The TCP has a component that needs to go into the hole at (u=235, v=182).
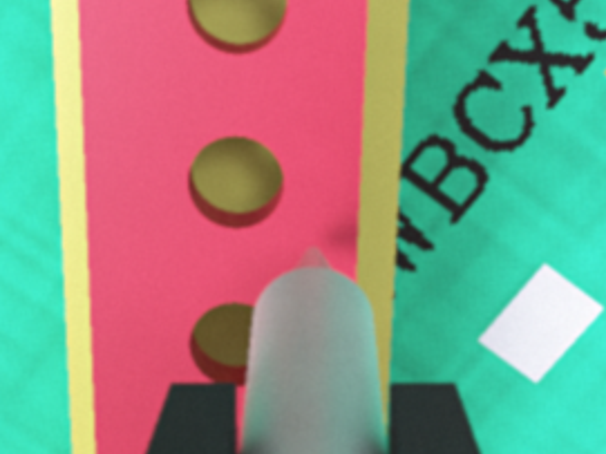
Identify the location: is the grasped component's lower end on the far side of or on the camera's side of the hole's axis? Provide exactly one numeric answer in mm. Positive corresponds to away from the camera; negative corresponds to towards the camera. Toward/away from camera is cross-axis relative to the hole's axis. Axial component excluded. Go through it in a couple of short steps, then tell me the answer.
Tip at (313, 254), hole at (235, 182)
Gap along the axis ≈ 4.4 mm
Pushed straight in, it lands at (312, 242)
Its miss has a component of 55.9 px away from the camera
Scale that way ≈ 7.44 px/mm
Offset = 55.9 / 7.44 = 7.5 mm
So: 7.5

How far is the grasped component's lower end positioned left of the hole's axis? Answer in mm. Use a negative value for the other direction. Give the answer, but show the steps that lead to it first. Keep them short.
Tip at (313, 254), hole at (235, 182)
Gap along the axis ≈ 4.4 mm
Pushed straight in, it lands at (312, 242)
Its miss has a component of 79.3 px right
Scale that way ≈ 7.79 px/mm
Offset = 79.3 / 7.79 = 10.2 mm
So: -10.2

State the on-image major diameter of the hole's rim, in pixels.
97 px

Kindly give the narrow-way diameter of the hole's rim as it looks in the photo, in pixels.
92 px

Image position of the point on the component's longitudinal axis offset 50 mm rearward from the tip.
(313, 437)

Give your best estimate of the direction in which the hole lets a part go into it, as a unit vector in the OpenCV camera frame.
[-0.01, -0.40, 0.92]

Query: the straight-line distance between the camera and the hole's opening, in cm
18.0 cm

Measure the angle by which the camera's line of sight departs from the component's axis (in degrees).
20°

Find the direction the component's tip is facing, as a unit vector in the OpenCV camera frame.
[0.00, -0.41, 0.91]

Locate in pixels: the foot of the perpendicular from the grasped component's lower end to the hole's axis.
(234, 193)
